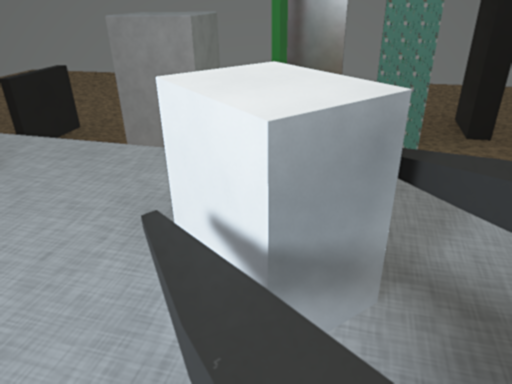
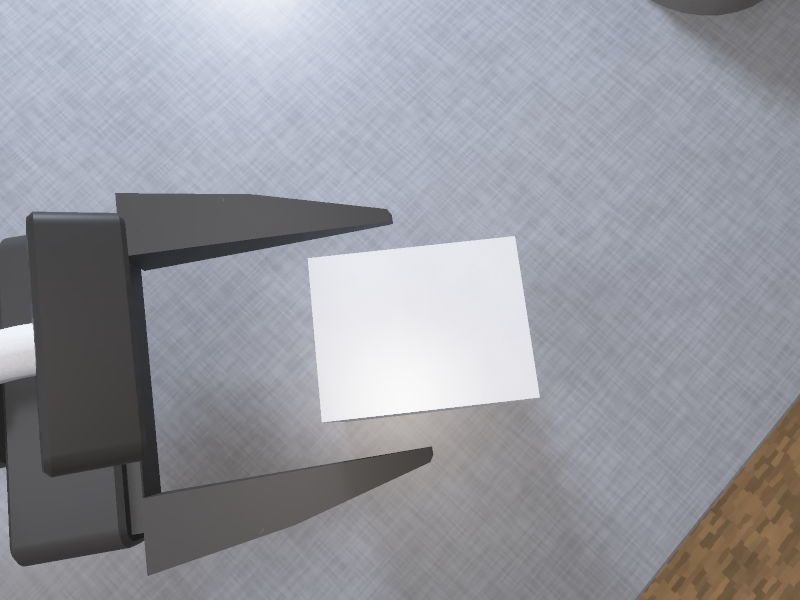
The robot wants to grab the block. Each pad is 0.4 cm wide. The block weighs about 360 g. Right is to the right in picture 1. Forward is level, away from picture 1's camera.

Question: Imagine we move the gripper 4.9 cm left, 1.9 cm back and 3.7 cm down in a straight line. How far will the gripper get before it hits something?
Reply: About 1.8 cm
